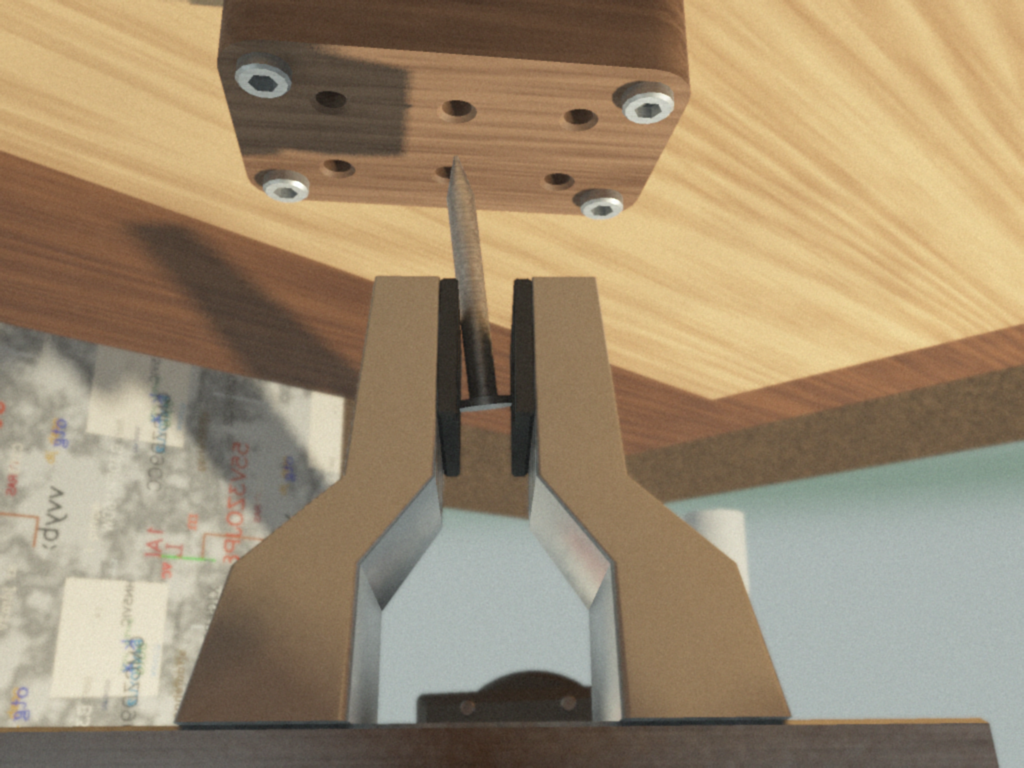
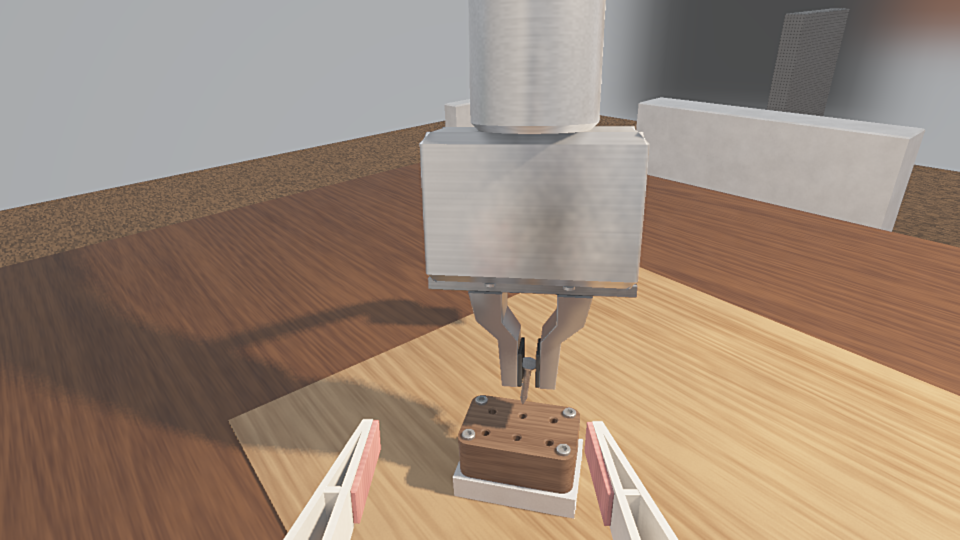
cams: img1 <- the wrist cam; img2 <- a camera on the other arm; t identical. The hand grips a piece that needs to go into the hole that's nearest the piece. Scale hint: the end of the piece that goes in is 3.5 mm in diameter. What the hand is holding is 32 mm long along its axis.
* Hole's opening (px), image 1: (456, 111)
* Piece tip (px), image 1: (455, 156)
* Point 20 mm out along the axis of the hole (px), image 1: (455, 254)
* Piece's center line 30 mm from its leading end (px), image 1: (483, 393)
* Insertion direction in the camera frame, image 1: [-0.01, -0.95, 0.30]
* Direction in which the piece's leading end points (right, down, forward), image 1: [-0.12, -0.99, 0.10]
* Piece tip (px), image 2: (522, 404)
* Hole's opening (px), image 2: (522, 415)
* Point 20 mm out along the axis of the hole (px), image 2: (522, 384)
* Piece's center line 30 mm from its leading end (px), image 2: (528, 365)
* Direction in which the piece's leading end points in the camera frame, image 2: [-0.05, 0.77, 0.63]
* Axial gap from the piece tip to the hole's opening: 6.9 mm
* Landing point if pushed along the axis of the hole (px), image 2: (522, 414)
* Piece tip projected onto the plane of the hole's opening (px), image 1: (456, 108)
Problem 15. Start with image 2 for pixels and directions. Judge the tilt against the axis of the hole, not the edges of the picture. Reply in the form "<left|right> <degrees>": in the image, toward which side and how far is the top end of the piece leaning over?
right 6
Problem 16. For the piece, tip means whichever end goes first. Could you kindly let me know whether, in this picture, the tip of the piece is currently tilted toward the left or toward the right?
The tip is tilted toward the left.
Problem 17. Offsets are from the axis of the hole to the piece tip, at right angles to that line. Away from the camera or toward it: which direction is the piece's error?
Away from the camera.
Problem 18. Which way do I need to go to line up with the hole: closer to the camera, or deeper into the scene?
Closer to the camera.
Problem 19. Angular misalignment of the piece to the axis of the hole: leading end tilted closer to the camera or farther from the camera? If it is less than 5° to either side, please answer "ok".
Farther
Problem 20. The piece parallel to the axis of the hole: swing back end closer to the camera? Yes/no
No
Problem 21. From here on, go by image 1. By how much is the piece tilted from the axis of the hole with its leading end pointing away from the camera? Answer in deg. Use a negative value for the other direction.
-11
